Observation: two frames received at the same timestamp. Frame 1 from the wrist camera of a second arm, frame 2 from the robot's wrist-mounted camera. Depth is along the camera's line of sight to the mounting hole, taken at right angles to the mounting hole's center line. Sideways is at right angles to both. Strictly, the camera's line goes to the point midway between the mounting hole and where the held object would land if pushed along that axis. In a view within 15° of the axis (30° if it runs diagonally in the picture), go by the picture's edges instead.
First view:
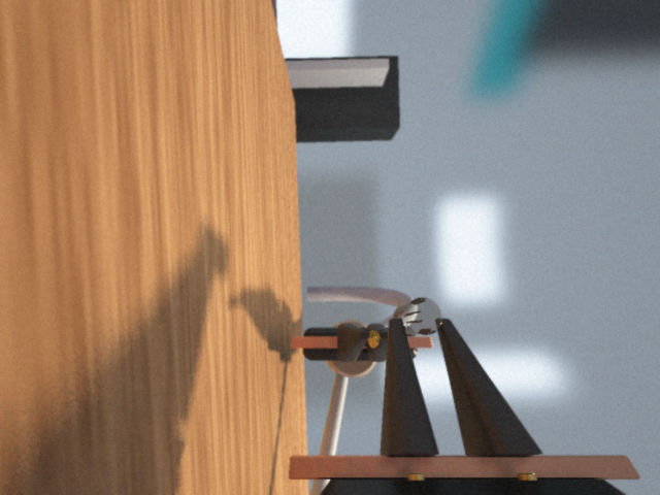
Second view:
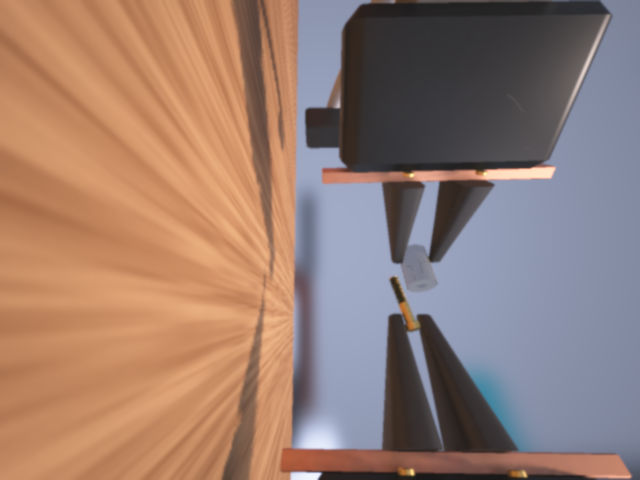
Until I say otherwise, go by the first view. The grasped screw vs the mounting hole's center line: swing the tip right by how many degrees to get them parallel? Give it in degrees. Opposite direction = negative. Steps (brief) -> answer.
Tip at [373, 343]
20 mm back along its center line: [373, 338]
If it were straight, that would be at [367, 341]
The difference has a component of 5.7 px right
At about 1.63 px/mm, that's 5.7 / 1.63 = 3.5 mm
Its rear end leans asin(3.5 / 20) = 10° that way, so its tip points left
Answer: 10
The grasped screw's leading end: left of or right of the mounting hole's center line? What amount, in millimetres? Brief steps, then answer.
Tip at [373, 343], mounting hole at [408, 318]
Gap along the axis ≈ 0.6 mm
Pushed straight in, it lands at [373, 343]
Its miss has a component of 37.0 px left
Scale that way ≈ 1.84 px/mm
Offset = 37.0 / 1.84 = 20.1 mm
Answer: left, 20.1 mm
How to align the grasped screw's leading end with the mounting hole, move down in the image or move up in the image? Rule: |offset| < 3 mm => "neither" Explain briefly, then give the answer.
Tip at [373, 343], mounting hole at [408, 318]
Gap along the axis ≈ 0.6 mm
Pushed straight in, it lands at [373, 343]
Its miss has a component of 24.8 px down in the image
Scale that way ≈ 1.95 px/mm
Offset = 24.8 / 1.95 = 12.7 mm
Answer: up
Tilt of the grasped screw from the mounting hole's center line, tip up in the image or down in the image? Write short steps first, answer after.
Tip at [373, 343]
20 mm back along its center line: [373, 338]
If it were straight, that would be at [367, 341]
The difference has a component of 3.5 px up in the image
At about 1.74 px/mm, that's 3.5 / 1.74 = 2.0 mm
Its rear end leans asin(2.0 / 20) = 6° that way, so its tip points down in the image
Answer: down
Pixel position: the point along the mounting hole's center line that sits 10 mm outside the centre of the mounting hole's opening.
[403, 319]
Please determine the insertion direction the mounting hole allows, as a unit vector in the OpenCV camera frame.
[0.00, -0.32, -0.95]
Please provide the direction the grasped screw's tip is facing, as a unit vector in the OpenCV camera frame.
[-0.17, -0.22, -0.96]
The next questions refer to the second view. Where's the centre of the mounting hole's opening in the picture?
[422, 286]
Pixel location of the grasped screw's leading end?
[393, 277]
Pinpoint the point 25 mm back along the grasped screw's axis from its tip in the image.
[411, 325]
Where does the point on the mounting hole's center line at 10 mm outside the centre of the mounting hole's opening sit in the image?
[427, 302]
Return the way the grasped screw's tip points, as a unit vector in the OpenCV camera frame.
[-0.21, -0.84, 0.51]
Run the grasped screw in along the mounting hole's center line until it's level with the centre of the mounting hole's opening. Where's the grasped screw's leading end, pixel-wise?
[392, 276]
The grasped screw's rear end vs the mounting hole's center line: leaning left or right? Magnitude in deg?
right, 7°
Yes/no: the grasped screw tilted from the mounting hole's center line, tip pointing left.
yes
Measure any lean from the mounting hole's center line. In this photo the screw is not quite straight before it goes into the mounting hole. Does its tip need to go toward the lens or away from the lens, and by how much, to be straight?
Away from the lens, 9°
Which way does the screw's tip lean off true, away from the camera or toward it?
Toward
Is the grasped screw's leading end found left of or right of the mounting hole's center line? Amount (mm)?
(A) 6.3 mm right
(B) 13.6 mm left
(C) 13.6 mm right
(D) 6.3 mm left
B
